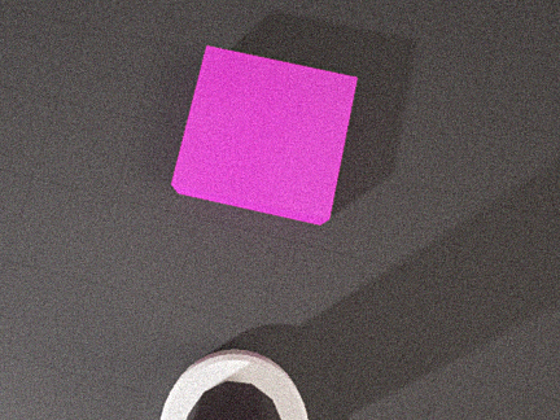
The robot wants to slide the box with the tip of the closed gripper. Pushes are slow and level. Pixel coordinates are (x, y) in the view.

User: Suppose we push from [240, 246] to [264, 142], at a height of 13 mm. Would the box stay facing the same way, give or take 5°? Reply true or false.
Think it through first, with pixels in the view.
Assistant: In the view, it goes mostly up.
The center of mass is at [264, 137].
The push's line passes through the center of mass.
Pushing up, through the center of mass, slides it with almost no turn.
Answer: true
